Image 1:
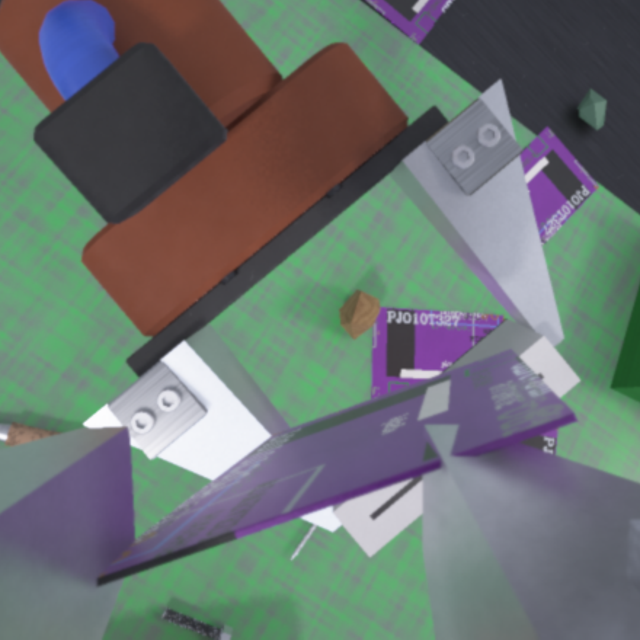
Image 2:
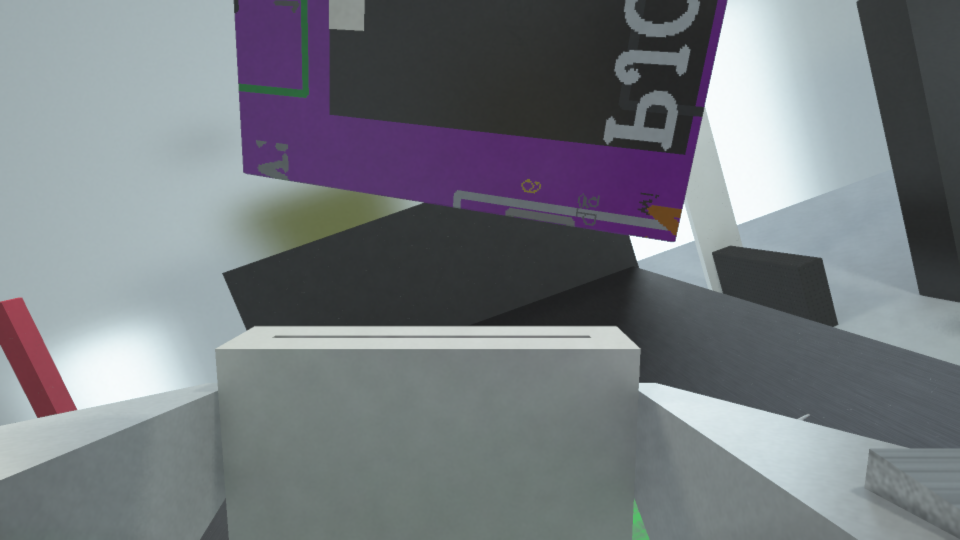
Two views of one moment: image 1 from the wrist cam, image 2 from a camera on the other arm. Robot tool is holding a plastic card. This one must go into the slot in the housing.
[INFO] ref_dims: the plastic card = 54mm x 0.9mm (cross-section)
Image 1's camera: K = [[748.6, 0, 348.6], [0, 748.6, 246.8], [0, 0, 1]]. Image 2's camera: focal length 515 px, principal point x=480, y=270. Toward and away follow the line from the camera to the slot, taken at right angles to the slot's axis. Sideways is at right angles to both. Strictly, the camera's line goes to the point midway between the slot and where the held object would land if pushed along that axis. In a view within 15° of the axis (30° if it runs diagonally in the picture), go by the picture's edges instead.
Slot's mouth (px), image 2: x=431, y=336

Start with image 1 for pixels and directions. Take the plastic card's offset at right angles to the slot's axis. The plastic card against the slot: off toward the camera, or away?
toward the camera

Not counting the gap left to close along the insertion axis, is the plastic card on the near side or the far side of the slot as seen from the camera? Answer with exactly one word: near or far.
near
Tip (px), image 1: x=390, y=393
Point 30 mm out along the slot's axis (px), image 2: x=429, y=159

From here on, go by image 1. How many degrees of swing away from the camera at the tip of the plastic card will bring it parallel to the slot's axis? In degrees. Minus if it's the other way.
-9.5

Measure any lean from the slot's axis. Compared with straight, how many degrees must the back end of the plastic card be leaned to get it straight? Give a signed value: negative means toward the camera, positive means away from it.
+9.5°
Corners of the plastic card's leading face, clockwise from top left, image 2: x=251, y=175, x=256, y=174, x=661, y=239, x=660, y=241

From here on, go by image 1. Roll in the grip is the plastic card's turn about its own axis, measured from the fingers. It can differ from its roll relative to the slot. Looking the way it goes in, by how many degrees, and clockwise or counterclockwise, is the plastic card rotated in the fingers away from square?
It's rotated 20.2° counterclockwise away from square.

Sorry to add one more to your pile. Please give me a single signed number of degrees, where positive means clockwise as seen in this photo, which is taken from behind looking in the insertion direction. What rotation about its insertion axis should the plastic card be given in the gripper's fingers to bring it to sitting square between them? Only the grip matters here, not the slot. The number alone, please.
20.2
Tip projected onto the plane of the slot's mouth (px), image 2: x=435, y=392
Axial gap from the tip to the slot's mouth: 23.0 mm
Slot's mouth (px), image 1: x=457, y=446
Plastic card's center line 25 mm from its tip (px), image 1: x=378, y=412
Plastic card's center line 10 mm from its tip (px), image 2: x=438, y=114
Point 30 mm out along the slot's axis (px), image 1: x=484, y=488
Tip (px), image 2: x=432, y=203
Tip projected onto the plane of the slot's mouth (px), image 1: x=381, y=373

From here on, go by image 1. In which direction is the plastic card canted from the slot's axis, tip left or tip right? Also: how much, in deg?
Right, 6.8°

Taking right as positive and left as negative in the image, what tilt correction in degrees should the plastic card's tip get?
-6.8°

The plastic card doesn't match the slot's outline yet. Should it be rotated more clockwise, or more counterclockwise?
It should be rotated more counterclockwise.

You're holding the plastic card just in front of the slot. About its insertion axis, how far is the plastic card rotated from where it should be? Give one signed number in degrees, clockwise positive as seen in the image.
+18.9°

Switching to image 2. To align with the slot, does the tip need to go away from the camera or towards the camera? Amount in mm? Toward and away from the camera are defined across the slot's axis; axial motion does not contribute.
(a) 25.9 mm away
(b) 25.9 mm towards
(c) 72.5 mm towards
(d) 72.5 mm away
a

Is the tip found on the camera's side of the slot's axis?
Yes

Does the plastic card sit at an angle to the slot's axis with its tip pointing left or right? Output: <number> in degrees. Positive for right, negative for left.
-4.1

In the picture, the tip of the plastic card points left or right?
left
